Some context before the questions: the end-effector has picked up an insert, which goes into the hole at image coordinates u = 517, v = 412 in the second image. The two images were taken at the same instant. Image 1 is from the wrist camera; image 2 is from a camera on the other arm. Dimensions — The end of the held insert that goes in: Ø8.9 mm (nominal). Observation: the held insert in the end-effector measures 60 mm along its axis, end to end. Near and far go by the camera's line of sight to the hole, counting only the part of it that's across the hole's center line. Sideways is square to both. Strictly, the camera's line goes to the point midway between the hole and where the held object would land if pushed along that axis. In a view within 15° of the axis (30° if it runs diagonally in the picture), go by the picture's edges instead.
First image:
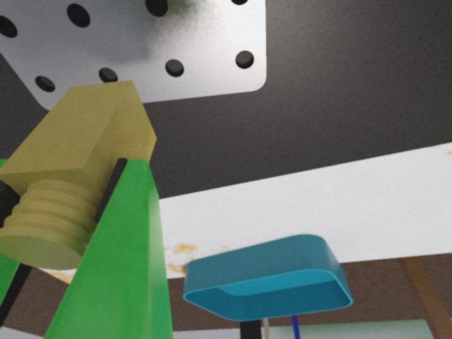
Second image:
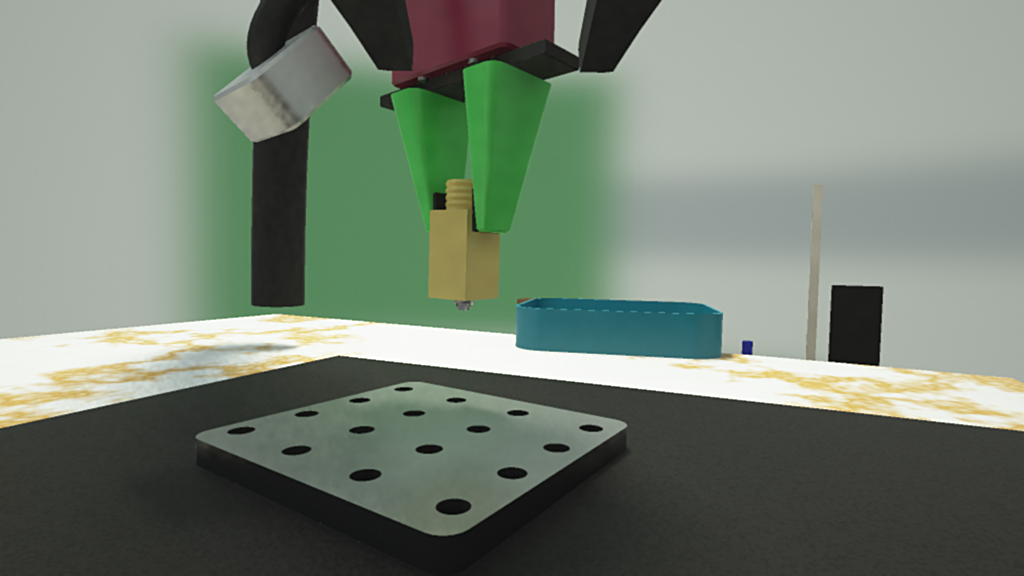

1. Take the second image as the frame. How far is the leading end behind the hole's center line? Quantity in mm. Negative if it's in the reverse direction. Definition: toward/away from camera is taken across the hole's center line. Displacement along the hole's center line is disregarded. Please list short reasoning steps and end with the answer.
The second image: leading end at [463, 309], hole at [517, 412]
The first image: leading end at [122, 105], hole at [108, 76]
Let g be the gap along the axis, d the offset away from the second image's camera, and s the offset to the right in the second image
s ≈ -26.3 mm
In the second image it looks 46.9 mm out along the axis: 0.96 g + 0.28 d + 0.02 s = 46.9
In the first image it looks 9.2 mm across the axis (right is positive): 1.0 d - 0.05 s = 9.2
Solving: g = 47.1 mm, d = 7.9 mm
Final answer: 7.9
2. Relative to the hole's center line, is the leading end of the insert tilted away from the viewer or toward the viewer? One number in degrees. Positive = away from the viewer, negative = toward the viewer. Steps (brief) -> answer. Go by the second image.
If it were straight, the insert would be seen about 85° from end-on
It's seen about 84° from end-on
Its rear end leans 85 - 84 = 1° toward the viewer, so its leading end points away from the viewer
Final answer: 1
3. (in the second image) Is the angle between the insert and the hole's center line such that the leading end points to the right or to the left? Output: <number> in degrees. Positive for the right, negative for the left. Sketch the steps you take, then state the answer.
Leading end at [463, 309]
50 mm back along its center line: [466, 203]
If it were straight, that would be at [465, 203]
The difference has a component of 1.4 px to the right
At about 2.15 px/mm, that's 1.4 / 2.15 = 0.7 mm
Its rear end leans asin(0.7 / 50) = 1° that way, so its leading end points to the left
Final answer: -1
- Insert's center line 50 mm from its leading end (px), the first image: [61, 217]
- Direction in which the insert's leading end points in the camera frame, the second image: [-0.03, 1.00, 0.07]
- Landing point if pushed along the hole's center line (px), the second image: [462, 407]
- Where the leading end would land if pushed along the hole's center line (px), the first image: [148, 53]
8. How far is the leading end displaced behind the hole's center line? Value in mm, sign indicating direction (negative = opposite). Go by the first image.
-25.3
